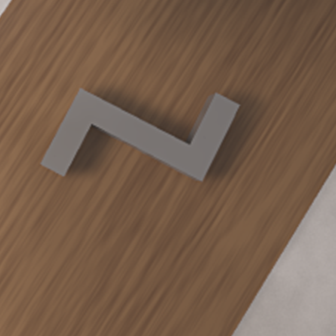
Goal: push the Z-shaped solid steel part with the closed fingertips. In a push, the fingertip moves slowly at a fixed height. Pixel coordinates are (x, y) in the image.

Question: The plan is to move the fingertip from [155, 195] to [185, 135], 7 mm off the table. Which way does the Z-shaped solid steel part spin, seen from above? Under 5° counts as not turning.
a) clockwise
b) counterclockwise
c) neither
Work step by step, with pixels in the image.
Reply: In the image, it goes mostly up.
The center of mass is at [138, 135].
The push's line passes right of the center of mass.
Pushing up, right of the center of mass, turns it counterclockwise.
Answer: b
